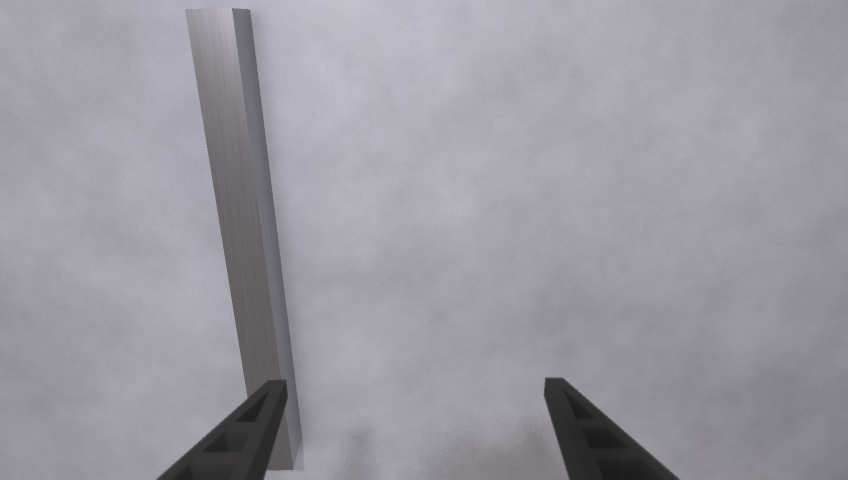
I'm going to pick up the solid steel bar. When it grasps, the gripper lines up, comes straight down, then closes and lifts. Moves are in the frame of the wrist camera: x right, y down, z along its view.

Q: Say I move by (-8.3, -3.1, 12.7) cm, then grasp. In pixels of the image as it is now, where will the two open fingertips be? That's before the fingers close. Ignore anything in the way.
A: (183, 258) and (323, 258)

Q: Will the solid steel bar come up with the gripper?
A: Yes

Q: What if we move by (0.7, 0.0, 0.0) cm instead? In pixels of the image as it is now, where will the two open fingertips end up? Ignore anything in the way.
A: (312, 388) and (569, 386)

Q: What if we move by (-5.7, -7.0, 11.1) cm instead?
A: (222, 177) and (372, 177)
